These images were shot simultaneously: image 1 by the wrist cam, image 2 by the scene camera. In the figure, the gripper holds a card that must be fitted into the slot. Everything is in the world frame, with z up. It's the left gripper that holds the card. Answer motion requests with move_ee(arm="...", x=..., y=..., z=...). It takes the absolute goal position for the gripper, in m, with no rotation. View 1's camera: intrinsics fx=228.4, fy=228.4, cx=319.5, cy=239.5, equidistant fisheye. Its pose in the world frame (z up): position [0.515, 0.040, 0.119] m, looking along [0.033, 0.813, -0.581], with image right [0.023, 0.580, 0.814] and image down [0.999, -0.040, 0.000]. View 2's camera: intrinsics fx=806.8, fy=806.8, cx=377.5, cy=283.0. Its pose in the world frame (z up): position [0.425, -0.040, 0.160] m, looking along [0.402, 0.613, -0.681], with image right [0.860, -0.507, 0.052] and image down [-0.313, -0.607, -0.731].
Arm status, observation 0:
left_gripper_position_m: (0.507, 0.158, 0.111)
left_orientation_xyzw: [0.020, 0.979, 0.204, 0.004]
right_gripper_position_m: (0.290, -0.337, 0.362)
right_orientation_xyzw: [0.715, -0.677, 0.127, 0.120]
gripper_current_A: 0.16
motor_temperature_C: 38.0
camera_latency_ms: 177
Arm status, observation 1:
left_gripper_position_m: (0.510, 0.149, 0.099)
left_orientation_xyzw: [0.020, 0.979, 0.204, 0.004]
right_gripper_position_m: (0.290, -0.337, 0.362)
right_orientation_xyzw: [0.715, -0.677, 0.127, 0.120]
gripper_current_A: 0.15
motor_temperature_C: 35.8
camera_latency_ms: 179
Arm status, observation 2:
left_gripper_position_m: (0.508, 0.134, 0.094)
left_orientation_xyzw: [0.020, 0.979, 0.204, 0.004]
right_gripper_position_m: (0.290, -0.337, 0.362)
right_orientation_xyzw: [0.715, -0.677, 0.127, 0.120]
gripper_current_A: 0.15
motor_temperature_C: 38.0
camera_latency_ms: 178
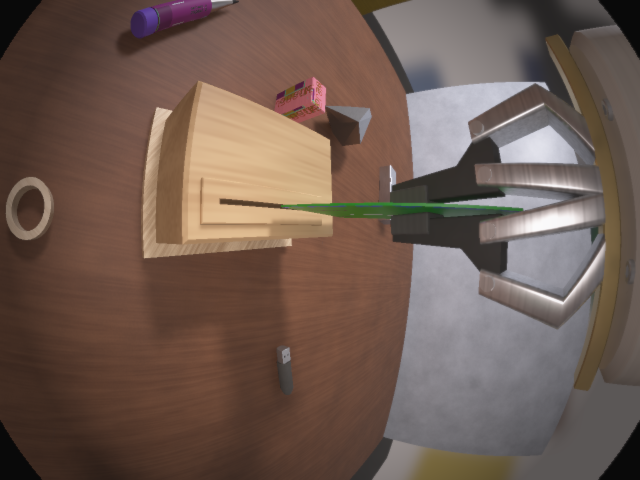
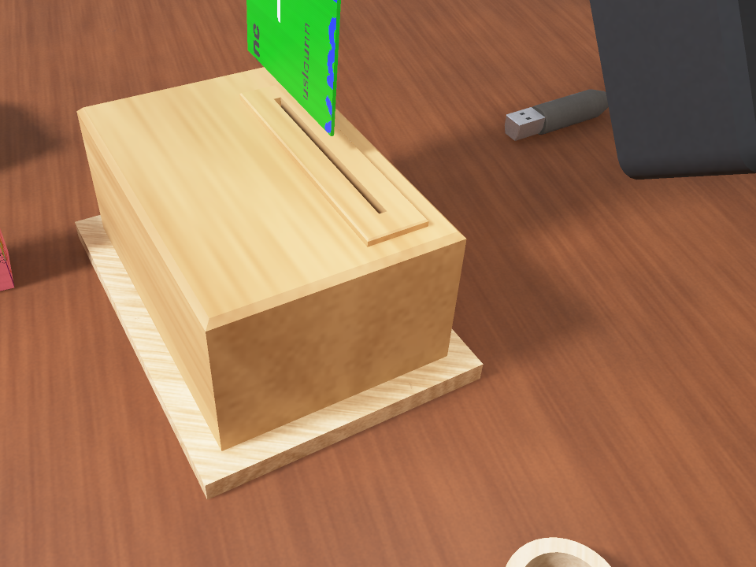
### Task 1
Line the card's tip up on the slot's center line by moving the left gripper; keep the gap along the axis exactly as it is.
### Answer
move_ee(arm="left", x=0.506, y=0.109, z=0.094)

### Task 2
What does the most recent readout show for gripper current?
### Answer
0.15 A
